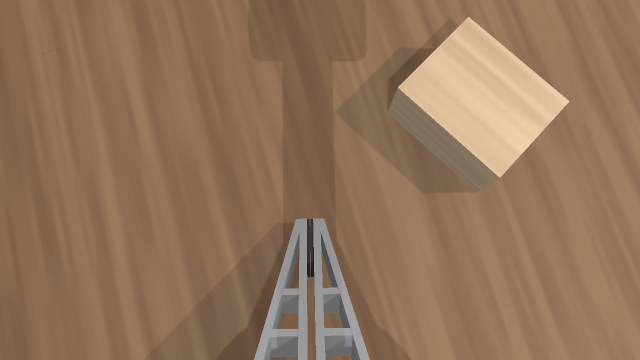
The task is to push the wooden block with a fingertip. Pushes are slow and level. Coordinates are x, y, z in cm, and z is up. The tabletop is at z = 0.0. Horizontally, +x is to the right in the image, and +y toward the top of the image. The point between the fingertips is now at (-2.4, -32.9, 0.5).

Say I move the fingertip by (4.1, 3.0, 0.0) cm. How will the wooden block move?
It slides along with almost no turn.
